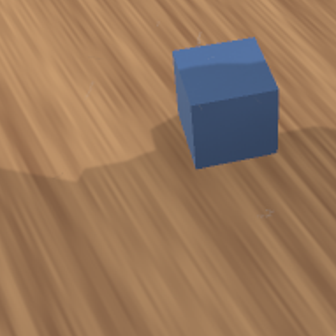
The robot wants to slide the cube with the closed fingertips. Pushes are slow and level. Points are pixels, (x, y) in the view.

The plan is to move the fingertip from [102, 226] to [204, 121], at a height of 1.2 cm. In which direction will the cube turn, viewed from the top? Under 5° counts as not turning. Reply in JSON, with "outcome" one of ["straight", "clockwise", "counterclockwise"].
{"outcome": "straight"}
